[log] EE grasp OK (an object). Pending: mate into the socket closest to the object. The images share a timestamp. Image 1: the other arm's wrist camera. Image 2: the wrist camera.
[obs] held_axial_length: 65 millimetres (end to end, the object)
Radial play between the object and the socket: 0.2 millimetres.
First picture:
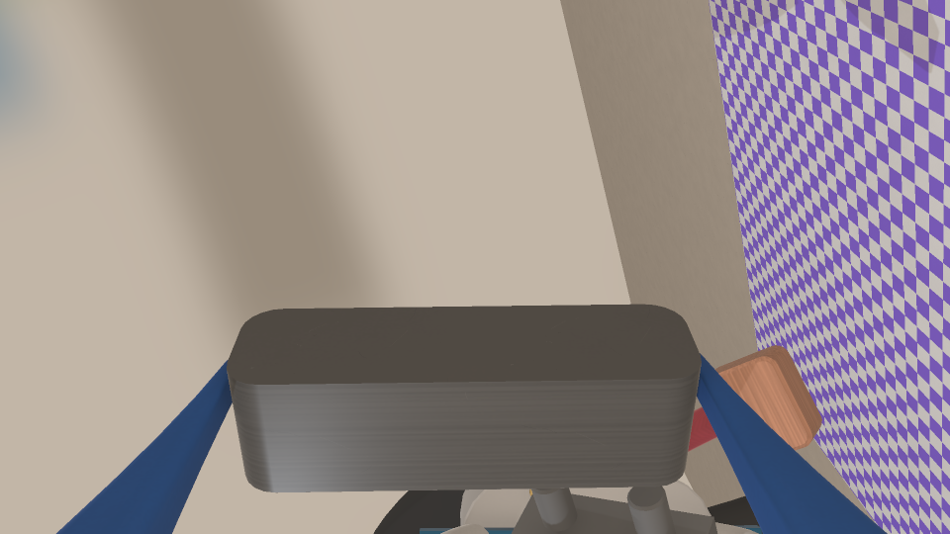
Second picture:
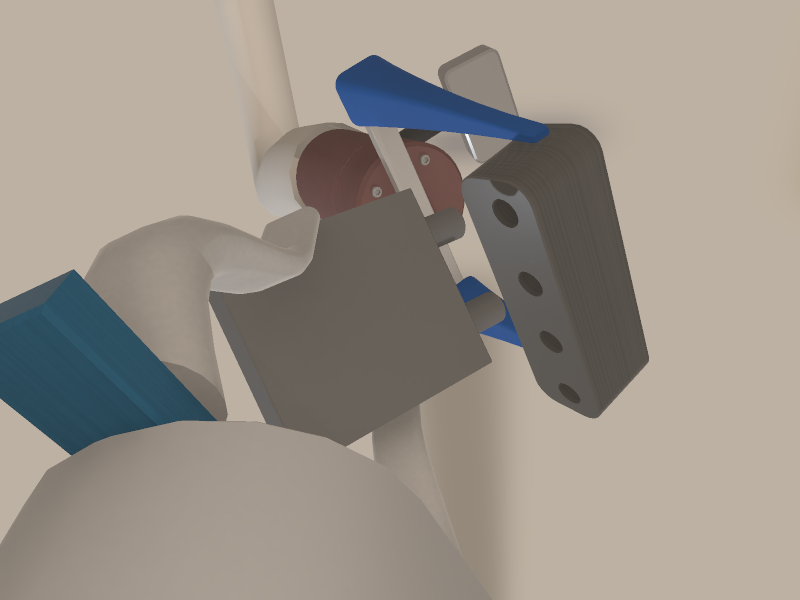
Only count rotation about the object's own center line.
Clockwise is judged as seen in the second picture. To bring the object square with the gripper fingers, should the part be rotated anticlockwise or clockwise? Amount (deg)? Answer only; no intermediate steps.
29° clockwise
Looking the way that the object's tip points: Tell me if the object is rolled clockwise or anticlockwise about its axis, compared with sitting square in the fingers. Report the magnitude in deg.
29° anticlockwise
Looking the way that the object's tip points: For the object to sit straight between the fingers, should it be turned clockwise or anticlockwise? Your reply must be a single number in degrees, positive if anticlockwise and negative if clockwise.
-29
